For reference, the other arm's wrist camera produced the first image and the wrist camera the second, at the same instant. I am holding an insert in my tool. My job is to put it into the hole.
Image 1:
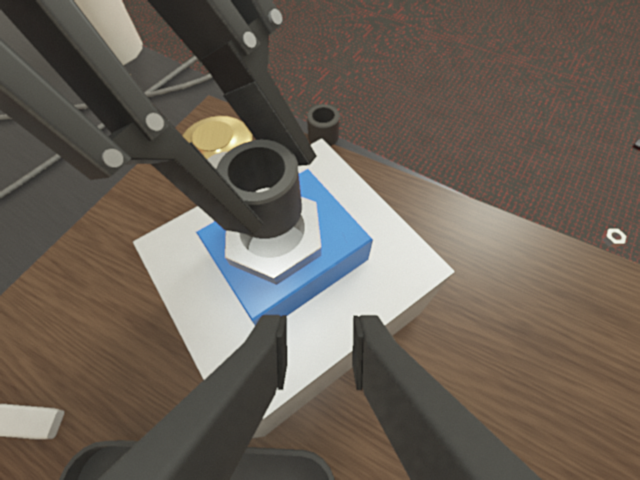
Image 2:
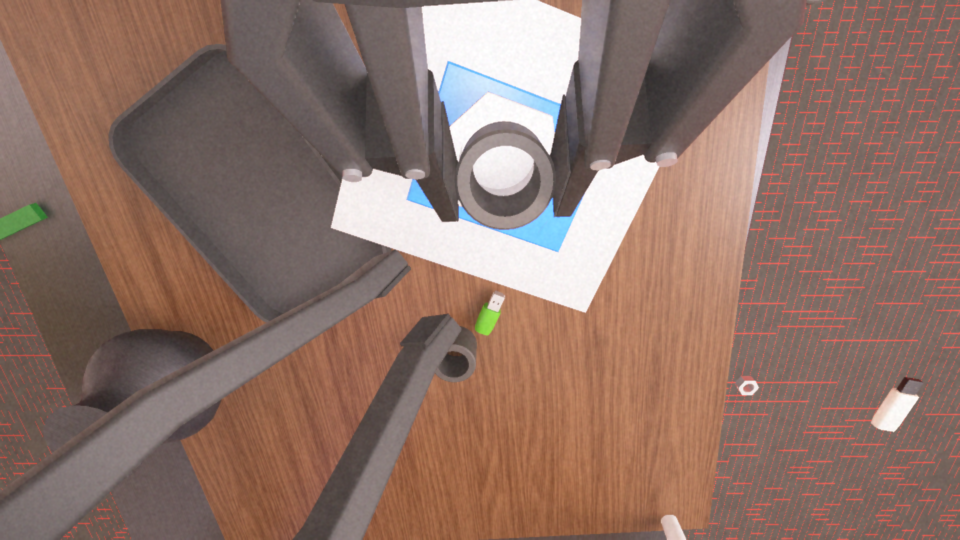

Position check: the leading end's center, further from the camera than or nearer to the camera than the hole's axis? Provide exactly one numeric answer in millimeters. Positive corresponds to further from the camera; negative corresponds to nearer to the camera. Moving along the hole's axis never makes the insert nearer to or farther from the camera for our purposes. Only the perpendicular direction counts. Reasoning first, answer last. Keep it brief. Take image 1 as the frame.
Leading end at (267, 208), hole at (272, 228)
Gap along the axis ≈ 15.1 mm
Pushed straight in, it lands at (272, 225)
Its miss has a component of 2.5 px further from the camera
Scale that way ≈ 1.74 px/mm
Offset = 2.5 / 1.74 = 1.4 mm
Answer: 1.4
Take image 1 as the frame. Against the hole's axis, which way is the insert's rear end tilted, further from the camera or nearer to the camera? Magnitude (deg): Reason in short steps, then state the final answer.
Leading end at (267, 208)
20 mm back along its center line: (259, 180)
If it were straight, that would be at (259, 180)
The difference has a component of 0.4 px nearer to the camera
At about 1.96 px/mm, that's 0.4 / 1.96 = 0.2 mm
Its rear end leans asin(0.2 / 20) = 1° that way, so its leading end points further from the camera
Answer: Nearer, 1 degree
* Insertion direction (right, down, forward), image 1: [0.02, 0.48, 0.88]
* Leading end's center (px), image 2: (503, 166)
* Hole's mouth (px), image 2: (499, 161)
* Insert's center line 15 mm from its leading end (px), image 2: (504, 174)
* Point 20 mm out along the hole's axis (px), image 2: (500, 171)
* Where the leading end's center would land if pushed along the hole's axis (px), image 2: (502, 159)
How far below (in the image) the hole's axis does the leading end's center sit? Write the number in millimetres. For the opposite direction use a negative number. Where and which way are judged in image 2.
-0.9
